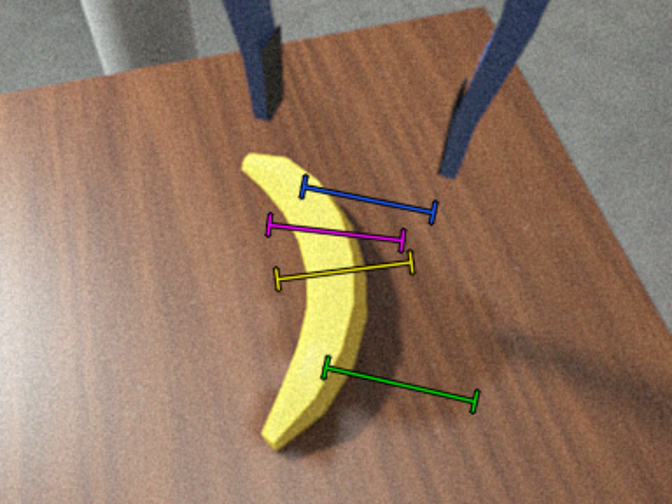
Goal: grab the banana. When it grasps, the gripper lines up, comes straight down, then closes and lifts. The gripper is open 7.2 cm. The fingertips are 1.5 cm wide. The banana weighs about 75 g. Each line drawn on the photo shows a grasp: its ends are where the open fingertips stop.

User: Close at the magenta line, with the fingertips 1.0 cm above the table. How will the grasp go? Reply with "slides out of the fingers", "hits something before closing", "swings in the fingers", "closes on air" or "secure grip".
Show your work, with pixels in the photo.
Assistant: Open fingertips: [269, 224] and [402, 240]
Way in: clear.
The fingers overlap it by 1.6 cm from their tips.
Width at the pads: 3.7 cm
Once gripped, the pads press on it about 5° from head-on.
Weight: about 75 g
Center of mass: [317, 274], 2.8 cm horizontally from the middle of where it's gripped
The pads can hold that.
Answer: secure grip
